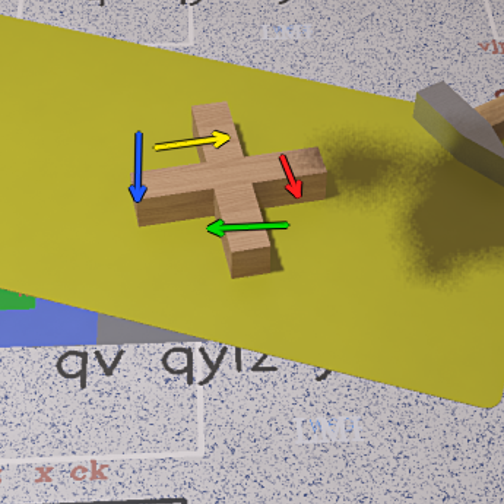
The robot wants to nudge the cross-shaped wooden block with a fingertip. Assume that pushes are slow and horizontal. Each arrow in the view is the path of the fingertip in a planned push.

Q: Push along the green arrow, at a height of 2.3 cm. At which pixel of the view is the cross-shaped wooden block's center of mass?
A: (229, 186)

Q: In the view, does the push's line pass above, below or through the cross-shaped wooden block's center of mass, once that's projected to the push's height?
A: Below it

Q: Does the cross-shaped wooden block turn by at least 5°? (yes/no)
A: yes
